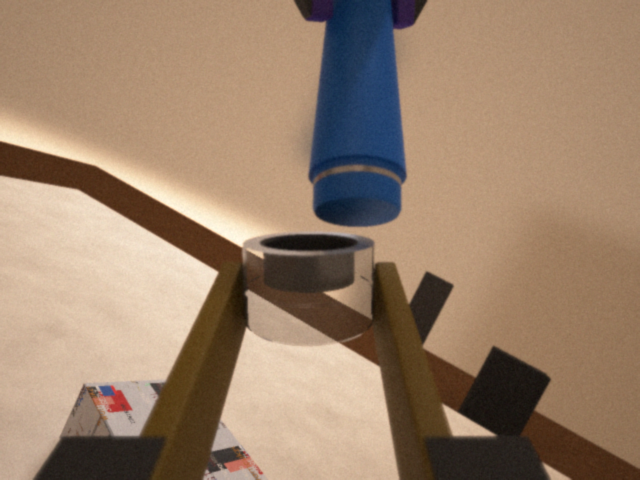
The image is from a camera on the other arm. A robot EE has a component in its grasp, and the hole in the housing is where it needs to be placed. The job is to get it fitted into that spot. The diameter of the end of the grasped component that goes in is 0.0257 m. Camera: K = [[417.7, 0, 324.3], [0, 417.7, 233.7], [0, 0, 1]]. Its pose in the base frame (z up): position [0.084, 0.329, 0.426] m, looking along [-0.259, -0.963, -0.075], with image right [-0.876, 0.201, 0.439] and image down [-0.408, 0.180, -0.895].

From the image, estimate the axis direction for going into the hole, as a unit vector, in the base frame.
[-0.44, 0.02, -0.90]
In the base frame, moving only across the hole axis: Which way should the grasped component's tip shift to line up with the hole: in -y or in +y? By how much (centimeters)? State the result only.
-y, 0.10 cm
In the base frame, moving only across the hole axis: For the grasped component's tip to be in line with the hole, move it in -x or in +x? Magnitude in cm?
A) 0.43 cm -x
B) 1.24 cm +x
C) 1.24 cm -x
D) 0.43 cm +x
B
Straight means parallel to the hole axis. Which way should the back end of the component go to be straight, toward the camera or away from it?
Toward the camera, by 27°.
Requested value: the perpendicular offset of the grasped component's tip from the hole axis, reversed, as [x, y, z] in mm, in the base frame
[12.4, -1.0, -6.2]
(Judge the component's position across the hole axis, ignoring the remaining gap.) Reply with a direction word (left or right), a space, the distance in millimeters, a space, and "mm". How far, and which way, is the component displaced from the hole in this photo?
right 13.7 mm
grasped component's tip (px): (356, 213)
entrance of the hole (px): (309, 241)
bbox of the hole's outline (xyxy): [263, 234, 354, 250]
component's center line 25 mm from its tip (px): (357, 137)
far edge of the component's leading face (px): (354, 227)
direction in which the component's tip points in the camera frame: [-0.03, 0.95, -0.30]
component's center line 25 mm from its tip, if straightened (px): (357, 124)
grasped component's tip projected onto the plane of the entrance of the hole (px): (356, 240)
